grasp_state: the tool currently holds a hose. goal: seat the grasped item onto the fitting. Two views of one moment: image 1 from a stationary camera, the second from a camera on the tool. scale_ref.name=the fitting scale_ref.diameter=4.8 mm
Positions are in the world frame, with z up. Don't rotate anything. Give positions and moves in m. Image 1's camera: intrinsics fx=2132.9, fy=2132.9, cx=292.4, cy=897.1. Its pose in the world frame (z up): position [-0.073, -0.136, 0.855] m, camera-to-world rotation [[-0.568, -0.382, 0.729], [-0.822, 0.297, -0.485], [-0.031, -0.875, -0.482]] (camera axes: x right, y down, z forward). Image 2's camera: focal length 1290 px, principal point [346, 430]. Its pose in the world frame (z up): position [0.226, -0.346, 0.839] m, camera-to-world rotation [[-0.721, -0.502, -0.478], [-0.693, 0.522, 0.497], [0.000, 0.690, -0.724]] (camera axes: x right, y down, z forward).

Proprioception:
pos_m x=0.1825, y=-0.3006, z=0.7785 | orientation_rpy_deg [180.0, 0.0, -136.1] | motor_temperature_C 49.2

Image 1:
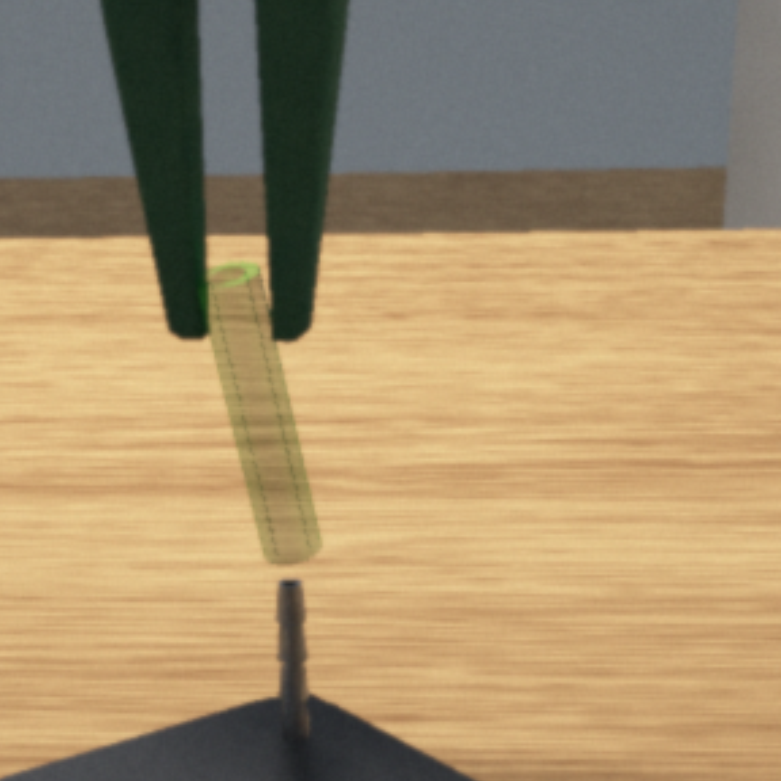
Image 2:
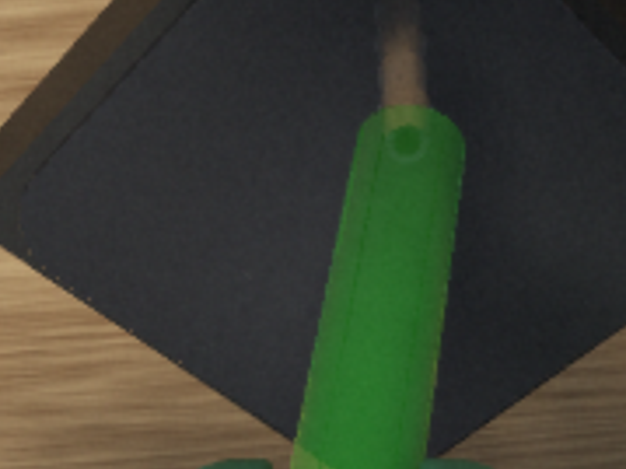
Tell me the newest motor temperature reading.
49.2 C
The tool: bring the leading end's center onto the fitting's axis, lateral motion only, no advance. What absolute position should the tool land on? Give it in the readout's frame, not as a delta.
x=0.1809, y=-0.2987, z=0.7785
